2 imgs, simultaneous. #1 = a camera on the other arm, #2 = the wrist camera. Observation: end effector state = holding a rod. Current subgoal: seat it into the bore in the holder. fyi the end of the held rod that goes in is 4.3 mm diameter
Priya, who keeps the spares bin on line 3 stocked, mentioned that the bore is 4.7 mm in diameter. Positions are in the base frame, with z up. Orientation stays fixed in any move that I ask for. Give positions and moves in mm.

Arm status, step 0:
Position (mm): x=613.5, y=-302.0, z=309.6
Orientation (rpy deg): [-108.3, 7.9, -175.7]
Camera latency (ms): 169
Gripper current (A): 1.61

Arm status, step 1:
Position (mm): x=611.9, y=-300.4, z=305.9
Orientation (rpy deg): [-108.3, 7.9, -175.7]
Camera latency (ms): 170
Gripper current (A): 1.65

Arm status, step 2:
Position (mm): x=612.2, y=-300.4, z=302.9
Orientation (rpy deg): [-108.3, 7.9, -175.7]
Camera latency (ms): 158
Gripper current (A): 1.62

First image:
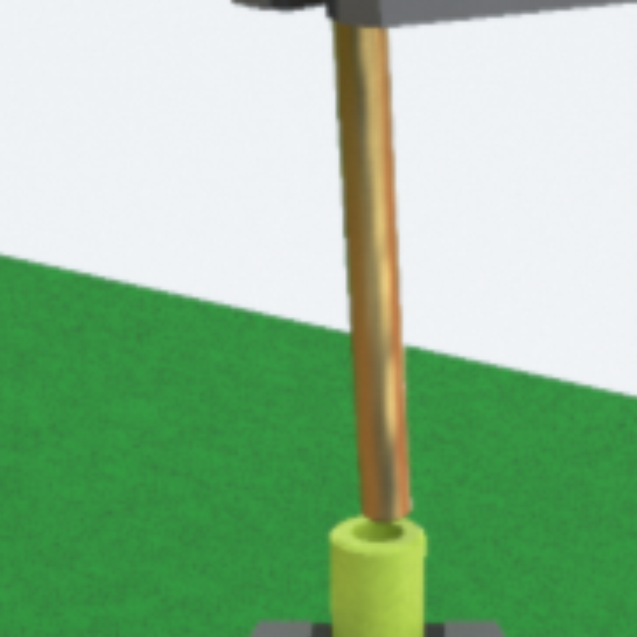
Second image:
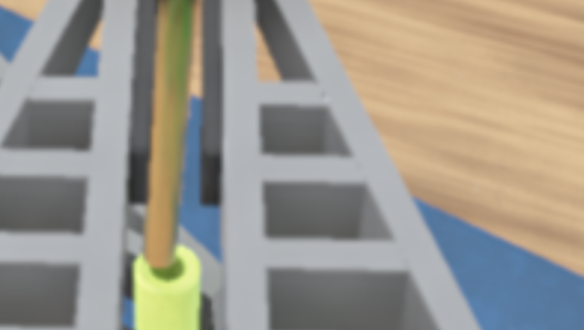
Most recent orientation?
[-108.3, 7.9, -175.7]
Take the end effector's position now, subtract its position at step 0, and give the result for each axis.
x=-1.3, y=1.6, z=-6.7
